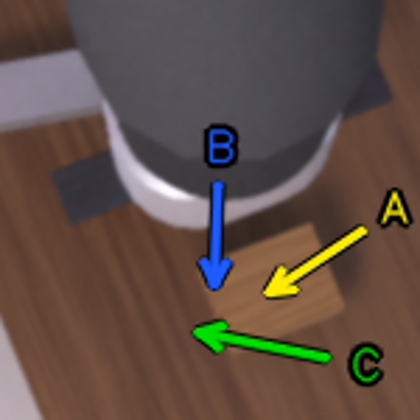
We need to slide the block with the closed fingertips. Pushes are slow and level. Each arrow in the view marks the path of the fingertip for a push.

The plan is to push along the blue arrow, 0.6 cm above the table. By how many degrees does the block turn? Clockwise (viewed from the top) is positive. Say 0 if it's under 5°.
-35
